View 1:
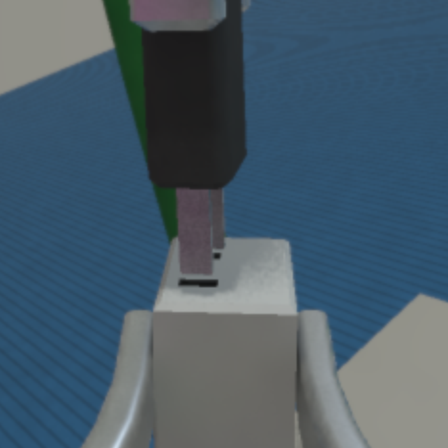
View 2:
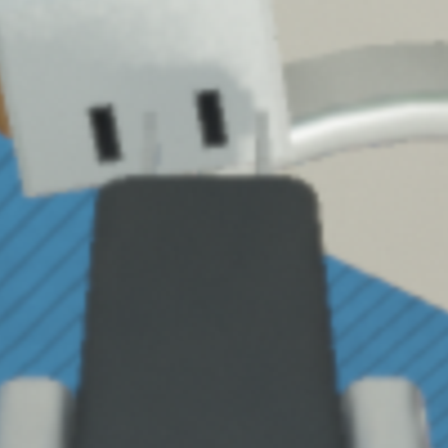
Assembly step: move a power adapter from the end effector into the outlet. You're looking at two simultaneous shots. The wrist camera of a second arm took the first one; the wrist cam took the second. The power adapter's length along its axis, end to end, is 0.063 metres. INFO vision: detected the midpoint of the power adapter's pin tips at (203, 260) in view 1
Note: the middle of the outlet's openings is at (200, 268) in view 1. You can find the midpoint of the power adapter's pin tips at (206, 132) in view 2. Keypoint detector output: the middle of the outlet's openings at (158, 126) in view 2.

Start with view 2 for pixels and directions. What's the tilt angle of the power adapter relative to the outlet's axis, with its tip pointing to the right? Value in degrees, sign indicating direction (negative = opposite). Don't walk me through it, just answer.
2
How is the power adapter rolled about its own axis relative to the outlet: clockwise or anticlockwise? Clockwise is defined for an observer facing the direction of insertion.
clockwise
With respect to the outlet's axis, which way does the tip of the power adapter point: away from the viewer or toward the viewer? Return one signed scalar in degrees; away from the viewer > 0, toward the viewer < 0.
-3
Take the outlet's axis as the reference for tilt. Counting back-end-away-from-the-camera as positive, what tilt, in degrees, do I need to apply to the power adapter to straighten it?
-3 degrees
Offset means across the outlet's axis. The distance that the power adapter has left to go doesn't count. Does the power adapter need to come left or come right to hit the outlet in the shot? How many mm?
Left, 5.6 mm
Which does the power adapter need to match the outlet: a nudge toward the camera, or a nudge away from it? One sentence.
It needs a nudge away from the camera.
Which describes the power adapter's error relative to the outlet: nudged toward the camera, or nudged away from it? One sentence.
It's nudged toward the camera.
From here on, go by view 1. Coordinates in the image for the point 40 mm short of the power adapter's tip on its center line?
(195, 62)
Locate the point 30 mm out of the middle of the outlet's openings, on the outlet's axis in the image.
(201, 128)
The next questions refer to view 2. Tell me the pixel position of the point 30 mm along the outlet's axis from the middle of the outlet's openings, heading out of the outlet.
(159, 283)
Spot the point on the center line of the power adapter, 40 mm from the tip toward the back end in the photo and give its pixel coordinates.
(207, 378)
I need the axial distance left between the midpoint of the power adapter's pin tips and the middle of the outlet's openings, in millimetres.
4.4 mm
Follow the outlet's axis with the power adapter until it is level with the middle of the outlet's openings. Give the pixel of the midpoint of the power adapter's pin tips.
(205, 112)
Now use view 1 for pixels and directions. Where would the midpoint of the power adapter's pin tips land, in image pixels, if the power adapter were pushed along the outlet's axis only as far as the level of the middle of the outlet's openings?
(203, 281)
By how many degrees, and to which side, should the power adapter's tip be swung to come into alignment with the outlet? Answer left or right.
2 degrees, left
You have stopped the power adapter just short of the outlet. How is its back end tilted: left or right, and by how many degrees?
Left, 2°
